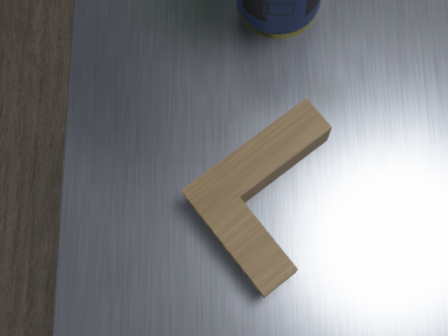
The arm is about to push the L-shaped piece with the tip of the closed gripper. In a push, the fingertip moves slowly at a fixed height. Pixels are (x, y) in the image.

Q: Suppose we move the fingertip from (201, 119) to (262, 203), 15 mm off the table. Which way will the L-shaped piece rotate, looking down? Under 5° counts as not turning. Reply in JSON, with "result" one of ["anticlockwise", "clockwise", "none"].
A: {"result": "none"}
